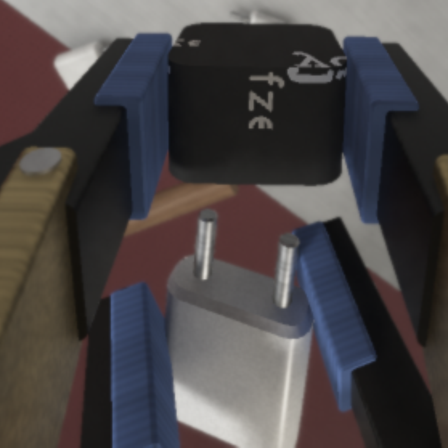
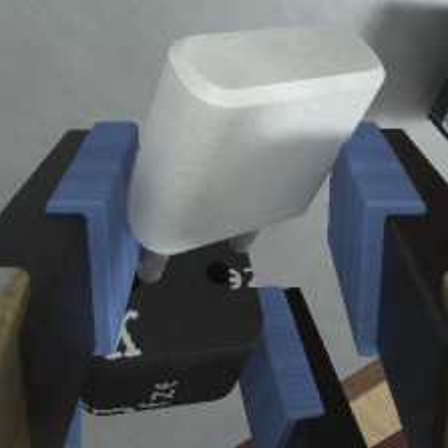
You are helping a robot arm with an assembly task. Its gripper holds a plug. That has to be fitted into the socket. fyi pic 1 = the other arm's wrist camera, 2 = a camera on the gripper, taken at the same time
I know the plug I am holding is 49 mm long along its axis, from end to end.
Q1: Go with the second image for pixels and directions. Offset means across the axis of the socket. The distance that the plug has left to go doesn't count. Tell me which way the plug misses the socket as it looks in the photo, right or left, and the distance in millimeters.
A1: Right, 3.0 millimeters
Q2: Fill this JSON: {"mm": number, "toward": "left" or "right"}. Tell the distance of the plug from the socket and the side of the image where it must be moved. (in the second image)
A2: {"mm": 3.0, "toward": "left"}
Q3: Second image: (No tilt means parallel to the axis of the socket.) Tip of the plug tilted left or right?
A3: Left
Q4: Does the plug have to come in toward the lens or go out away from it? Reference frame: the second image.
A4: out
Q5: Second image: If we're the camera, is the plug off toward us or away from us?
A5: toward us
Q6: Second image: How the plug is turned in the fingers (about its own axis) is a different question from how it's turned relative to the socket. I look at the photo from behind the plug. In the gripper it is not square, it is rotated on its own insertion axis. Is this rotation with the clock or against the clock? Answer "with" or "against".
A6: against
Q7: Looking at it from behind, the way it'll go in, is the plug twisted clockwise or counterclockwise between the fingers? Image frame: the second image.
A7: counterclockwise
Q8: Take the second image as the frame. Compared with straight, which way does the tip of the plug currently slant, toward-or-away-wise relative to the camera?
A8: Toward the camera
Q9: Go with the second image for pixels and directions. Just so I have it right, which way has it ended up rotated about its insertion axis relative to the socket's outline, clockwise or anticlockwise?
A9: Anticlockwise
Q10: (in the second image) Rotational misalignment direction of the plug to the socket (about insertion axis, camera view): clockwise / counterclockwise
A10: counterclockwise
